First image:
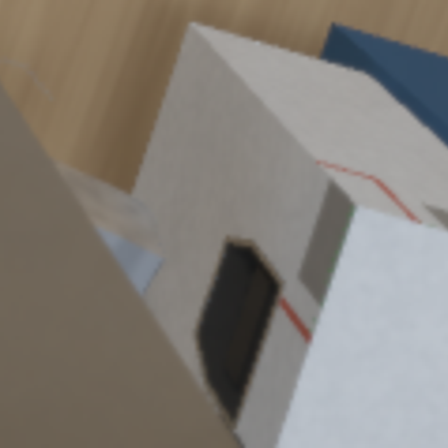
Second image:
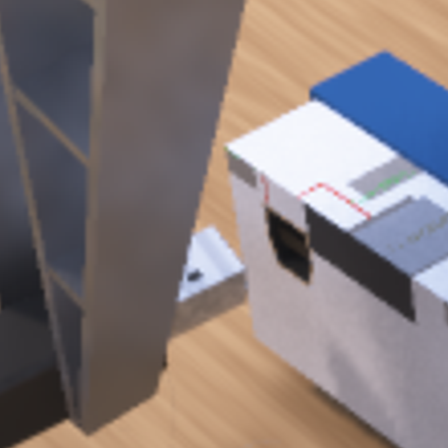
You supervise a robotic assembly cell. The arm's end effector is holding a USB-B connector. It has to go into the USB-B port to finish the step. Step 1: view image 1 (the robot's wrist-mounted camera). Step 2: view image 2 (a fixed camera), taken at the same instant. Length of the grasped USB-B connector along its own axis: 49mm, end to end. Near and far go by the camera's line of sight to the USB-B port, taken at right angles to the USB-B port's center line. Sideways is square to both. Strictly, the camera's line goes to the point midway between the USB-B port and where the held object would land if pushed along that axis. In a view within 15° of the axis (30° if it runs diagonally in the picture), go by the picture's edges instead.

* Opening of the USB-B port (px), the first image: (234, 320)
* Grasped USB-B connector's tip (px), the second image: (232, 266)
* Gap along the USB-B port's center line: 7.5 mm
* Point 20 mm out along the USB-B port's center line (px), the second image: (151, 321)
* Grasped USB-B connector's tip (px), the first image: (125, 274)
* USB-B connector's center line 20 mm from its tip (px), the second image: (82, 341)
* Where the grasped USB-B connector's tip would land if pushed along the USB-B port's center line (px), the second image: (283, 239)
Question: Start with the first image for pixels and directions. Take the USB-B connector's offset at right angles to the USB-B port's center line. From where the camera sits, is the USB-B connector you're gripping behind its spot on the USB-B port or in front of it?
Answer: In front
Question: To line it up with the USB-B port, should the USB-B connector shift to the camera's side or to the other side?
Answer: the other side
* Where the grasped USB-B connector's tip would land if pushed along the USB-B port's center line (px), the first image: (243, 307)
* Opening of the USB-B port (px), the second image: (290, 247)
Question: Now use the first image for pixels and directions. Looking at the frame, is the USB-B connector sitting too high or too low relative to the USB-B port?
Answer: Too high
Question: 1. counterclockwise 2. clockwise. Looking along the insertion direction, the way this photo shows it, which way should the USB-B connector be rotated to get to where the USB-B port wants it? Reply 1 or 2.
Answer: 1
